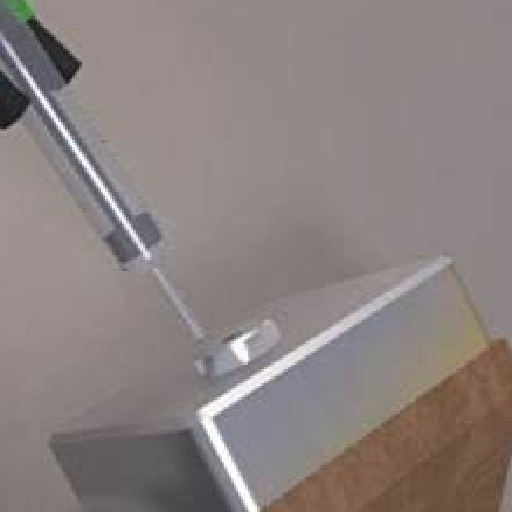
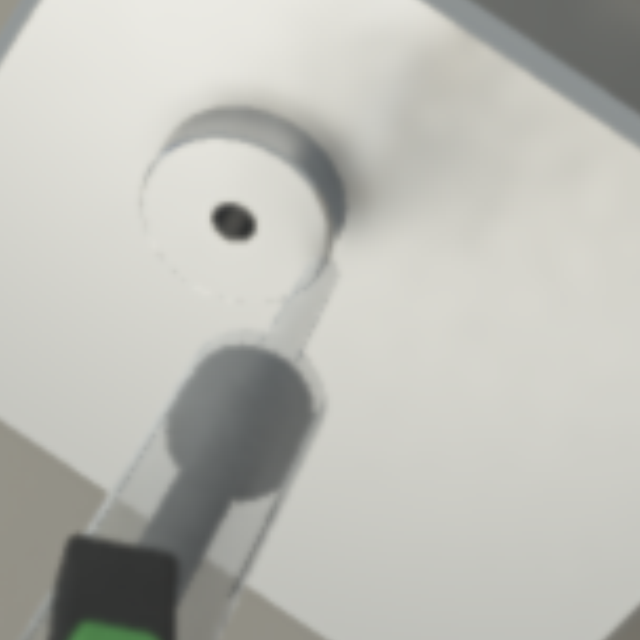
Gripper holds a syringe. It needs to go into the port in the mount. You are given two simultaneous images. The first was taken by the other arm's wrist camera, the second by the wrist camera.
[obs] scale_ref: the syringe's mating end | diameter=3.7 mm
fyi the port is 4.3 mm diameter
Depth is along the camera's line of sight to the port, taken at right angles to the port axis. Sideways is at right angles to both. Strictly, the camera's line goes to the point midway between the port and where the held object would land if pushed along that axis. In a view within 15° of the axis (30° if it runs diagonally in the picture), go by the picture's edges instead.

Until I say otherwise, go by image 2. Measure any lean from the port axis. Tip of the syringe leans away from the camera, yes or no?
Yes
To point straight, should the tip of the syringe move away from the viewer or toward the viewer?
toward
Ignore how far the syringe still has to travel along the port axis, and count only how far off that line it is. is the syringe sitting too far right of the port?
yes
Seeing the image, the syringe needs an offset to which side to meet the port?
The left
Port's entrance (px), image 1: (231, 337)
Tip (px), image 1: (202, 340)
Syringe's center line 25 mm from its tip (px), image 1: (137, 243)
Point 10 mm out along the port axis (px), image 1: (209, 294)
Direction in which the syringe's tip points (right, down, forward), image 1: [0.51, 0.83, 0.23]
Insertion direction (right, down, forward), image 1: [0.44, 0.89, 0.10]
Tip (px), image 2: (323, 271)
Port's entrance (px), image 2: (233, 222)
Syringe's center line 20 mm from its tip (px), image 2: (262, 382)
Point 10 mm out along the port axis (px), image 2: (198, 287)
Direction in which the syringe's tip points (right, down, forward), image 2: [0.27, -0.31, 0.91]
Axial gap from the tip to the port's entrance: 1.3 mm
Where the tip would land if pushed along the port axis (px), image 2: (326, 263)
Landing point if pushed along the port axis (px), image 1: (205, 345)
